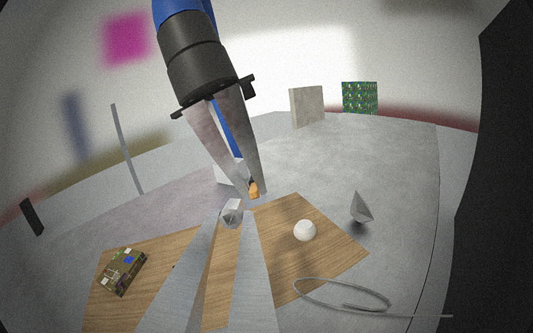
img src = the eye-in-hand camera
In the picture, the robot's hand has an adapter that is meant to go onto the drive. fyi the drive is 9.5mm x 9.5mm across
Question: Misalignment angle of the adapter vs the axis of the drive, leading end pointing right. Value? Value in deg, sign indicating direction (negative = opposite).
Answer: 1
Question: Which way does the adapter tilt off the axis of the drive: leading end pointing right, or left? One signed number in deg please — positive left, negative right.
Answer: -1
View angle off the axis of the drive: 18 degrees
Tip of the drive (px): (254, 195)
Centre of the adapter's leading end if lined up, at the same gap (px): (252, 202)
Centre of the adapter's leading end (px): (235, 207)
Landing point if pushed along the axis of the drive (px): (238, 199)
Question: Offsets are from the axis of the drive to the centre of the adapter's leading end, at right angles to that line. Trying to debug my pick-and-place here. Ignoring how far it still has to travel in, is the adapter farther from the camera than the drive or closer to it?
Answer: Farther
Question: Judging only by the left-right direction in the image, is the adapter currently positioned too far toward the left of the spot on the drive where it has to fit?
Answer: Yes
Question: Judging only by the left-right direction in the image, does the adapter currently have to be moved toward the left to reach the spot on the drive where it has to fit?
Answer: No
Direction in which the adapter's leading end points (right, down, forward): [-0.01, -0.15, 0.99]
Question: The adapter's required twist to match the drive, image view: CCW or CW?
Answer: CW
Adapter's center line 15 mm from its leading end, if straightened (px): (232, 213)
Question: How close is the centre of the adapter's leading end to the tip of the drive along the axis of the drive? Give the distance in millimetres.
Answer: Hard to tell at this size: probably 13 to 34 mm. A closer look would settle it.
